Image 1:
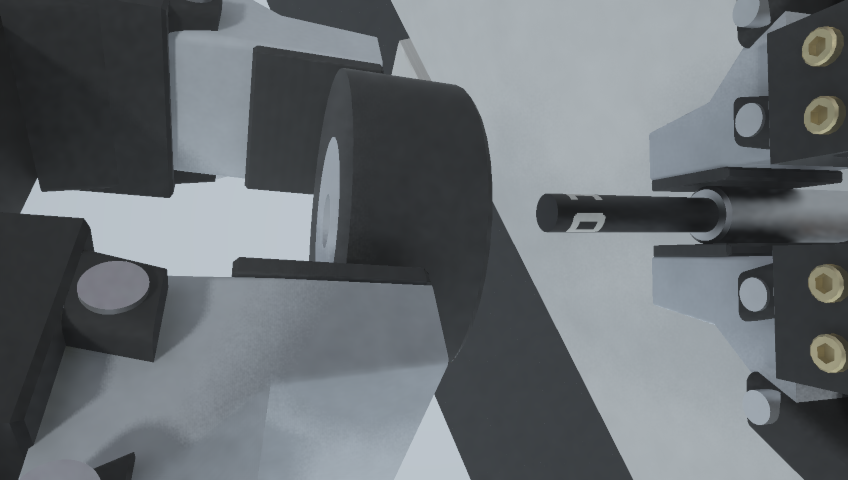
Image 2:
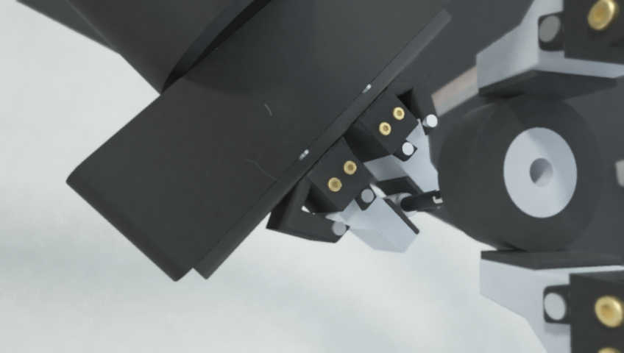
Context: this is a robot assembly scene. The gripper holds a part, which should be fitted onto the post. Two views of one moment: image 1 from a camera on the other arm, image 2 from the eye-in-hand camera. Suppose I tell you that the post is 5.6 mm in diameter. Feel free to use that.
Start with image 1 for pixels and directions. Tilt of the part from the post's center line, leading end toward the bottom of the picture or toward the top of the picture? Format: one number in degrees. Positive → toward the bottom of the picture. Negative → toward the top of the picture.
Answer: 4
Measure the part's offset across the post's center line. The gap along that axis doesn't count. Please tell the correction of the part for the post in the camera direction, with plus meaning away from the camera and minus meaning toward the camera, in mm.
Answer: +1.7 mm
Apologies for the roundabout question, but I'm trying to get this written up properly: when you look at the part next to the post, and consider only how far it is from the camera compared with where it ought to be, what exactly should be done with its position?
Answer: Move it farther from the camera
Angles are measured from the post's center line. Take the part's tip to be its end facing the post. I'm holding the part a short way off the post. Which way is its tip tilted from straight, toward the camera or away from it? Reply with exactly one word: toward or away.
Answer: toward
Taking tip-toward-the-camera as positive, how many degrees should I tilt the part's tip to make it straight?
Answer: -5 degrees
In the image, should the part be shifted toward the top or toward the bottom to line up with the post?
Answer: Toward the top
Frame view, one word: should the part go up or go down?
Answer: up
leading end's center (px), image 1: (438, 229)
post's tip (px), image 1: (546, 212)
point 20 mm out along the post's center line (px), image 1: (417, 210)
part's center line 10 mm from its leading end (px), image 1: (363, 224)
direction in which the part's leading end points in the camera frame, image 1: [0.96, 0.07, 0.27]
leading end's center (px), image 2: (496, 175)
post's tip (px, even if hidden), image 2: (456, 194)
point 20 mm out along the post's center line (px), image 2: (502, 185)
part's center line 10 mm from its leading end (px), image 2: (525, 173)
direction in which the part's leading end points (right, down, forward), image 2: [-0.28, 0.04, 0.96]
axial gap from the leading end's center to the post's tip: 17.6 mm
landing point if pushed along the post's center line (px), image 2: (457, 184)
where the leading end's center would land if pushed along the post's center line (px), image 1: (553, 230)
